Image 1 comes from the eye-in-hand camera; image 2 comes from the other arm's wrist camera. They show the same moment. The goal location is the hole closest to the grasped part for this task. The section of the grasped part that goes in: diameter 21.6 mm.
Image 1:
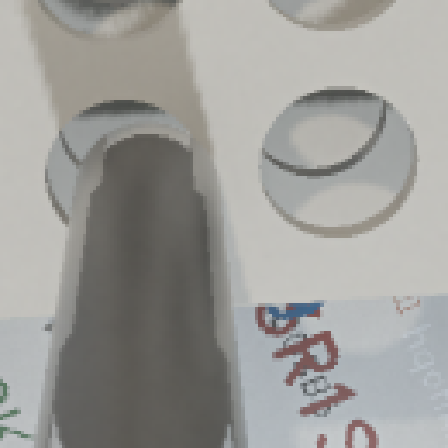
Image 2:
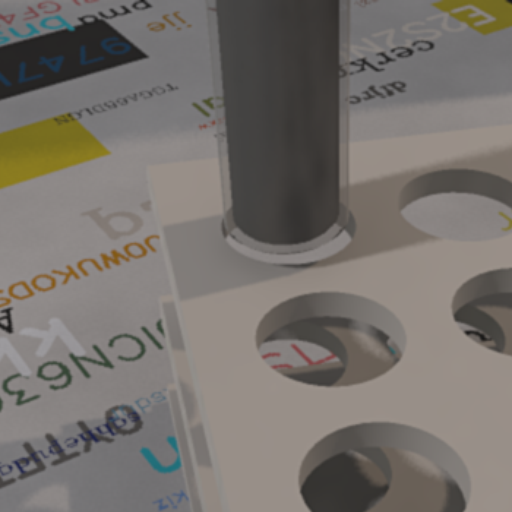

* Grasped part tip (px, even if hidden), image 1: (147, 188)
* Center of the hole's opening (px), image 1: (124, 176)
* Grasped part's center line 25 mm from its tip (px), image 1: (145, 255)
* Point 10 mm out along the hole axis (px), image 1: (123, 197)
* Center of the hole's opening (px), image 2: (288, 225)
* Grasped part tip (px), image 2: (286, 221)
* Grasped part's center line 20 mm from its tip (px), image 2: (282, 113)
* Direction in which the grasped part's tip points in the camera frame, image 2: [0.06, 0.67, 0.74]
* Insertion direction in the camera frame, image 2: [0.02, 0.67, 0.74]
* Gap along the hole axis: 3 mm
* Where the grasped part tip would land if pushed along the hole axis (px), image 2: (286, 236)
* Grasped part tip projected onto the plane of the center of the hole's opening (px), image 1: (147, 182)
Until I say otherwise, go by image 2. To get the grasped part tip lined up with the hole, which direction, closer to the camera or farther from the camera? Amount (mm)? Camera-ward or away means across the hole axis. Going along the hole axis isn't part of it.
4 mm farther
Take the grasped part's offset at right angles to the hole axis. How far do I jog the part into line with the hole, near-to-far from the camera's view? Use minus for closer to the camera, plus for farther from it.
+4 mm
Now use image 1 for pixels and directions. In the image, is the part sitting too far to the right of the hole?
Yes
